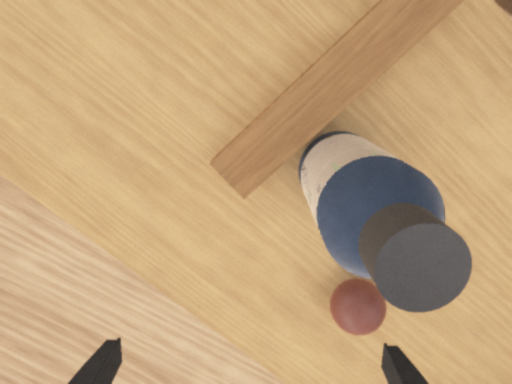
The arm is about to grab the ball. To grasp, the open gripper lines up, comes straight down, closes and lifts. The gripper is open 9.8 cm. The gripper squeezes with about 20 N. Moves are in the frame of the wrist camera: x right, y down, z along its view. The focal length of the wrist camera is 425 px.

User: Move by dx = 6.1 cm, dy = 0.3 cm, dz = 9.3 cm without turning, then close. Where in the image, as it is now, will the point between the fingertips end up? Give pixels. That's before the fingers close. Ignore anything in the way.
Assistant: (356, 298)

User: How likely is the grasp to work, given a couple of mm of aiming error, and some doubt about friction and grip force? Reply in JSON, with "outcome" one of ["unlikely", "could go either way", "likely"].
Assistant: {"outcome": "likely"}
